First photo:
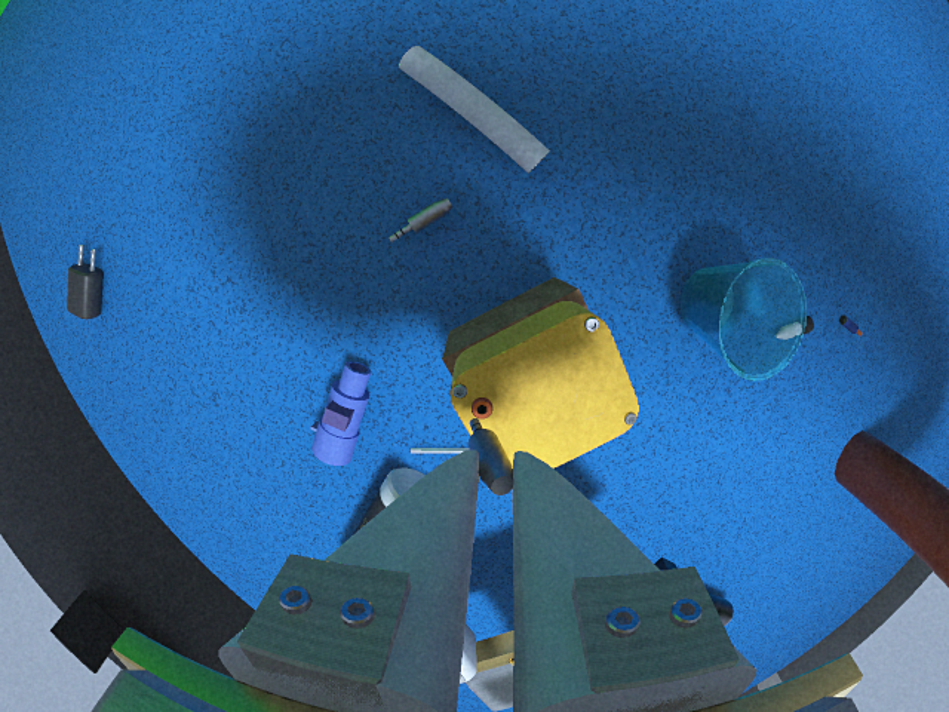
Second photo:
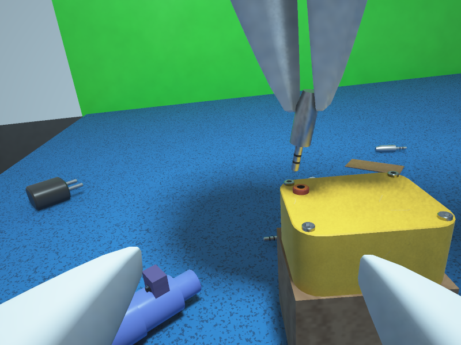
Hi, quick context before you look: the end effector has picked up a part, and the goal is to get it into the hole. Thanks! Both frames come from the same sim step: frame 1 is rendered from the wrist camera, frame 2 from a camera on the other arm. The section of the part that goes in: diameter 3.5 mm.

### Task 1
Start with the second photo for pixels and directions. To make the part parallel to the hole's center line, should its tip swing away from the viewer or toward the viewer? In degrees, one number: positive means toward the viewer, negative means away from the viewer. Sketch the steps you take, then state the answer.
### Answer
Tip at (294, 170)
30 mm back along its center line: (306, 108)
If it were straight, that would be at (293, 106)
The difference has a component of 1.0 px toward the viewer
At about 0.48 px/mm, that's 1.0 / 0.48 = 2.1 mm
Its rear end leans asin(2.1 / 30) = 4° that way, so its tip points away from the viewer
=> 4
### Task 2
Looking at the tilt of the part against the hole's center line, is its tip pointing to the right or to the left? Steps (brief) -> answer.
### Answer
Tip at (294, 170)
30 mm back along its center line: (306, 108)
If it were straight, that would be at (293, 106)
The difference has a component of 13.2 px to the right
At about 2.38 px/mm, that's 13.2 / 2.38 = 5.5 mm
Its rear end leans asin(5.5 / 30) = 11° that way, so its tip points to the left
=> left
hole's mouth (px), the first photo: (482, 409)
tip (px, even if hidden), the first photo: (474, 422)
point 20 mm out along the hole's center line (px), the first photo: (483, 436)
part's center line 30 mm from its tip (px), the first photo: (495, 470)
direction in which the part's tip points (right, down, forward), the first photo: [-0.20, -0.30, 0.94]
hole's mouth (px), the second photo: (300, 186)
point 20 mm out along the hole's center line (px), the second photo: (300, 147)
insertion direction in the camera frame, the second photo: [0.09, 0.92, 0.38]
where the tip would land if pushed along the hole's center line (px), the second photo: (294, 186)
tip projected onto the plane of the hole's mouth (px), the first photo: (474, 411)
